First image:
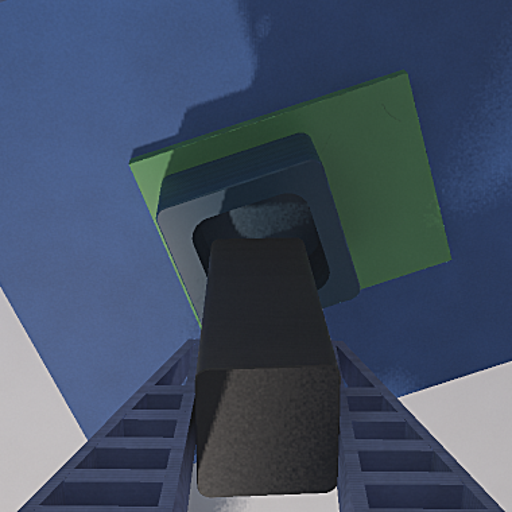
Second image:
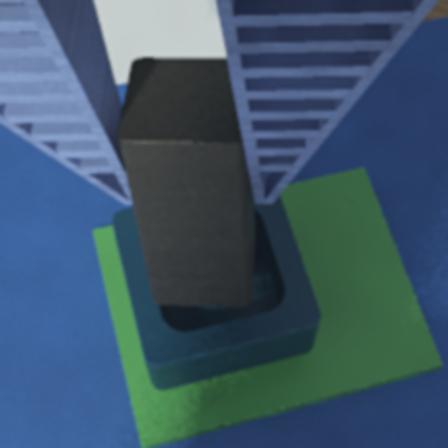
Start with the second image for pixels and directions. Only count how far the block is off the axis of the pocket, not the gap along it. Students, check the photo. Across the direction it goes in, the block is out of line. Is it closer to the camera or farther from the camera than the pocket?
Closer
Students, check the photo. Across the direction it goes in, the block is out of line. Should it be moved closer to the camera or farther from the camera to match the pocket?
Farther
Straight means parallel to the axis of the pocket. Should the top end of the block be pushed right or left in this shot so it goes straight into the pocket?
Right.
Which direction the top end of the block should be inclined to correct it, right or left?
It should be inclined to the right.
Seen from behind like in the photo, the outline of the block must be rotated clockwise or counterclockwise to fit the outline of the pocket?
counterclockwise
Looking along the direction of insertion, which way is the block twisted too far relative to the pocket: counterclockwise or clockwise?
clockwise
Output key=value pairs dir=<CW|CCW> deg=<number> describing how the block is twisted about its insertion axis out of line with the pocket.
dir=CW deg=18
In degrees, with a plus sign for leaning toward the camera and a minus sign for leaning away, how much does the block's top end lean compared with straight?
-10°
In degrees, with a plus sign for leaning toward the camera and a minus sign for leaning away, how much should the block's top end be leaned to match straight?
+10°
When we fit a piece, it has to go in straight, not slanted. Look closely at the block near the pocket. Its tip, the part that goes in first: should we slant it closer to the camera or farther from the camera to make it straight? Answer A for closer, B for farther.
B
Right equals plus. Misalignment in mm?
-2.0 mm
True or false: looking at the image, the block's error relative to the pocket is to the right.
False
